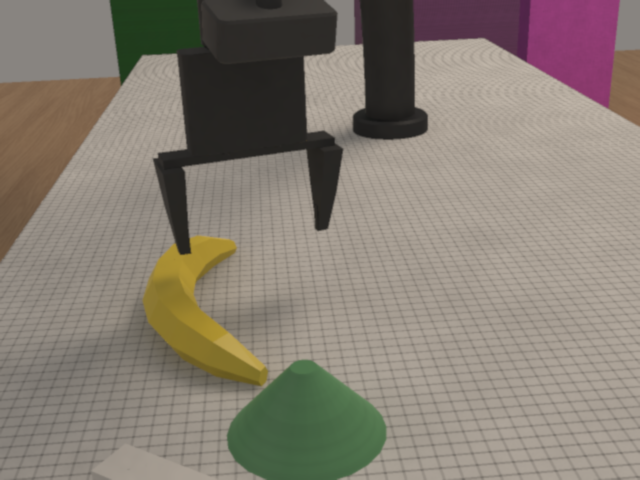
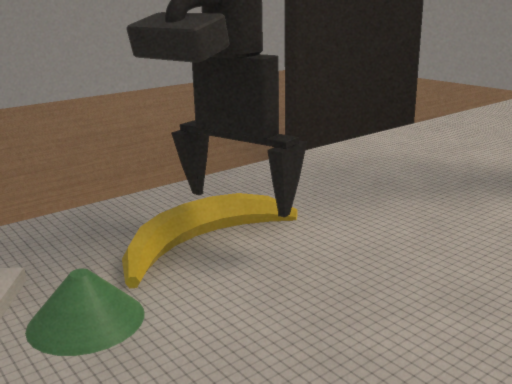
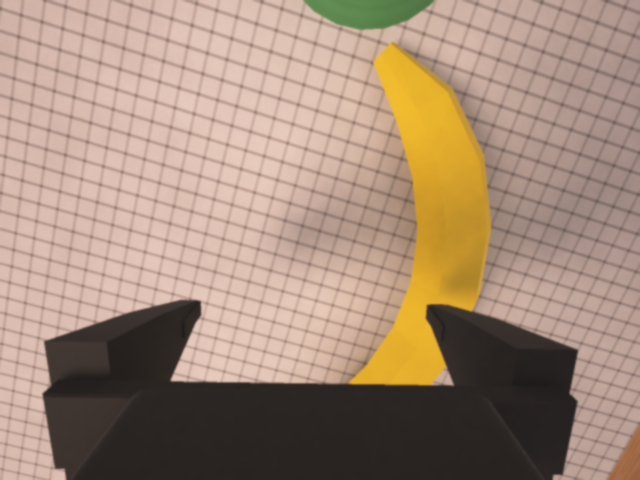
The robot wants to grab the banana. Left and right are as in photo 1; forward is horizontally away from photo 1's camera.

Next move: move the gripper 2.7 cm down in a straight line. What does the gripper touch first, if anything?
The banana
